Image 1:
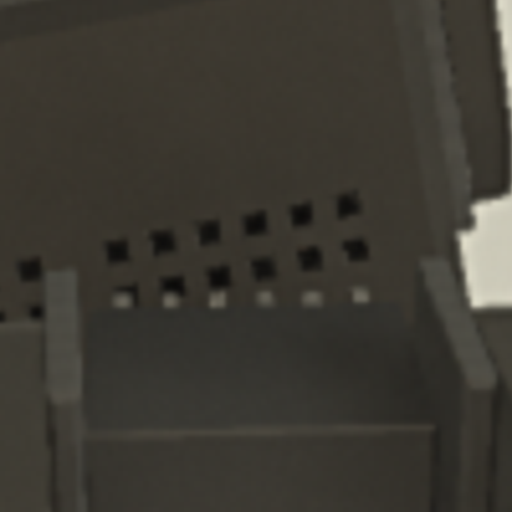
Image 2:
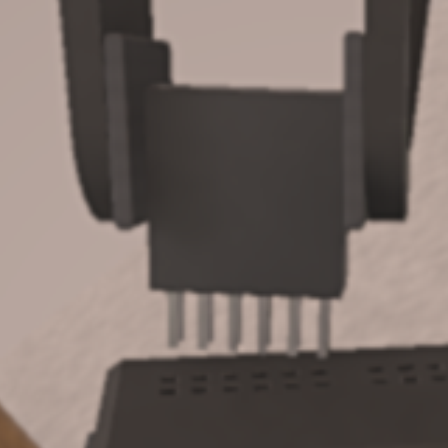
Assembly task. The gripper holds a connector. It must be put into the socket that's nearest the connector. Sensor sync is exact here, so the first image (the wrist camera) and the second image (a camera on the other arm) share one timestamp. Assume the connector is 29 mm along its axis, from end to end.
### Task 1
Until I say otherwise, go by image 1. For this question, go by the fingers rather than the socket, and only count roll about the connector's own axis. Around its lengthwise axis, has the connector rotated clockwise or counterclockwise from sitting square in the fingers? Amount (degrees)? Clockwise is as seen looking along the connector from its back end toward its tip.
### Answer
0°
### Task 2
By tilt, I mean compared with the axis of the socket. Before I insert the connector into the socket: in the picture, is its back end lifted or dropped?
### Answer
Dropped
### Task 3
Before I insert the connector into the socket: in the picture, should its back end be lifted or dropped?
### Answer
Lifted
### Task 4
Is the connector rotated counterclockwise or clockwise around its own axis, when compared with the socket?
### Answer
clockwise
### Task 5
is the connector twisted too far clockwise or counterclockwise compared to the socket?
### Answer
clockwise
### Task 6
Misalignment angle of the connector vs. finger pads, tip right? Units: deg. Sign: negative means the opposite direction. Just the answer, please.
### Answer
2
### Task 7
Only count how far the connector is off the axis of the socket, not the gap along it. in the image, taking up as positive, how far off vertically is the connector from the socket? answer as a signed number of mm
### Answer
-5 mm
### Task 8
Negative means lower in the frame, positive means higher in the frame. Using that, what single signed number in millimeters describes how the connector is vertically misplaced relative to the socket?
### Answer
-5 mm
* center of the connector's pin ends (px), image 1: (241, 321)
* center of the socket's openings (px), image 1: (236, 251)
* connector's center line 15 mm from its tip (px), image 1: (250, 400)
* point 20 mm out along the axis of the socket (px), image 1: (258, 312)
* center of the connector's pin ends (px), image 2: (250, 347)
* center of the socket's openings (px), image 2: (245, 380)
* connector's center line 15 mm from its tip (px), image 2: (250, 219)
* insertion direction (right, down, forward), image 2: [0.02, 0.88, 0.47]
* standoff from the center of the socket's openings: 2 mm
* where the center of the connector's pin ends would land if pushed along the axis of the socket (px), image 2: (250, 364)
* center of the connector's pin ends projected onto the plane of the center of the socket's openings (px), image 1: (239, 314)
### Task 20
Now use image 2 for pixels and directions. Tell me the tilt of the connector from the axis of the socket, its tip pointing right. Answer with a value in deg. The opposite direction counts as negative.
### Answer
-3
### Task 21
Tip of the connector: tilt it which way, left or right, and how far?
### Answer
3° to the right
